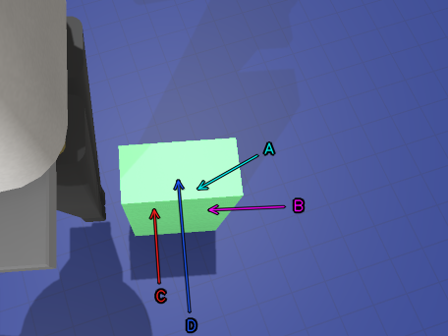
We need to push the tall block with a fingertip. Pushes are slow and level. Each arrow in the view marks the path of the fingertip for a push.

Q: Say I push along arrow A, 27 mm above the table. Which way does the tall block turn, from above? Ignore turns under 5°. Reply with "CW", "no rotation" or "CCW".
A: no rotation
